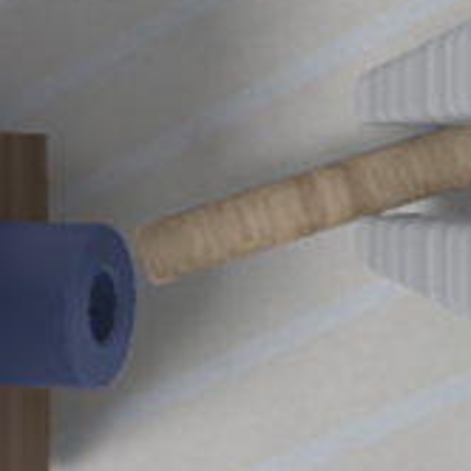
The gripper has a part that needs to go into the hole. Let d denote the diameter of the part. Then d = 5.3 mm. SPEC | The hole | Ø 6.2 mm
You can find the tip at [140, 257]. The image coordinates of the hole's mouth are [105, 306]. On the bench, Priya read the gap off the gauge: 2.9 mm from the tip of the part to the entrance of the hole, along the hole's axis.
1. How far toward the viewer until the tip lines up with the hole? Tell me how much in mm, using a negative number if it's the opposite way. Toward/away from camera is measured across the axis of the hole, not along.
0.3

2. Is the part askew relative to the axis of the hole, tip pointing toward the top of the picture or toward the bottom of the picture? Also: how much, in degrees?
Down, 19 degrees

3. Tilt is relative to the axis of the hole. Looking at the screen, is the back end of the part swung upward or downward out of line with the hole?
upward

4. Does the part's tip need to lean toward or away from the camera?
It needs to lean away from the camera.
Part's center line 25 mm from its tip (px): [421, 166]
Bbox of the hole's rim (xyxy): [90, 269, 120, 343]
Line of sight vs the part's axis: 79 degrees
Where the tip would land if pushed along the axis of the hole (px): [109, 256]
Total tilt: 21 degrees
